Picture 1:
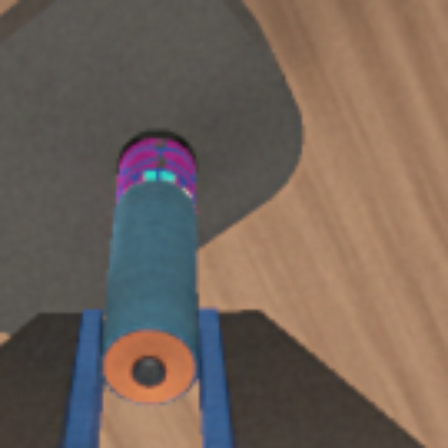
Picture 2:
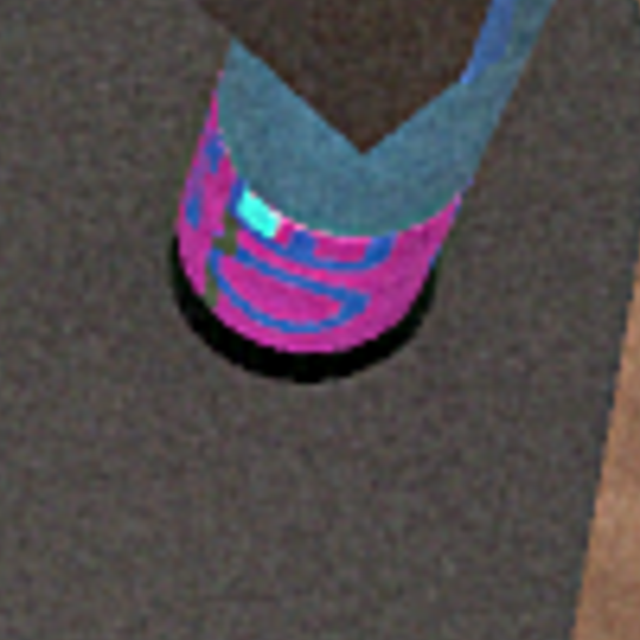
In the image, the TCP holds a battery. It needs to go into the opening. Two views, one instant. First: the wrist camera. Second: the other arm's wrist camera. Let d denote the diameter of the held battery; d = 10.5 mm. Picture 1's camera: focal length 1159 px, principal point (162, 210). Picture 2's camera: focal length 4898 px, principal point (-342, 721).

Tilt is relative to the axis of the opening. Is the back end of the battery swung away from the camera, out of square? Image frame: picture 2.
No
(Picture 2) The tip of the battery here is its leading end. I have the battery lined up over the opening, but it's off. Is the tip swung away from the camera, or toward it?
Away from the camera.
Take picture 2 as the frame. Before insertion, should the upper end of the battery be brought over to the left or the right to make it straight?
left
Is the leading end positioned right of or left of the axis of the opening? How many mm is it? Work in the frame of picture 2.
0.1 mm left
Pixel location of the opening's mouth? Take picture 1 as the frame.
(157, 167)
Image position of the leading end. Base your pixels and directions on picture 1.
(157, 171)
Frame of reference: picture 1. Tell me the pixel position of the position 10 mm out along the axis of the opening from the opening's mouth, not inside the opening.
(157, 190)
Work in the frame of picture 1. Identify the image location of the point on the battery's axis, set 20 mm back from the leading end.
(154, 247)
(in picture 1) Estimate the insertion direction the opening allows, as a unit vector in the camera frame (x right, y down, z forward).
[-0.01, -0.34, 0.94]
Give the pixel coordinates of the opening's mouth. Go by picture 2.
(303, 267)
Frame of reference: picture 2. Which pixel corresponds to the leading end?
(303, 236)
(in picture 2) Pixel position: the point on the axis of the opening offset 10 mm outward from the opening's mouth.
(316, 135)
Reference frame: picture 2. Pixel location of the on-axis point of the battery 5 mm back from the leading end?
(323, 187)
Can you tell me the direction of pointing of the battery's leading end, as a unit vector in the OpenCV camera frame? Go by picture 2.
[-0.03, 0.30, 0.95]
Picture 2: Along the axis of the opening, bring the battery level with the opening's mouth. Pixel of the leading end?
(300, 265)
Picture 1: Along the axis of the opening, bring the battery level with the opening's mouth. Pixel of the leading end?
(157, 166)
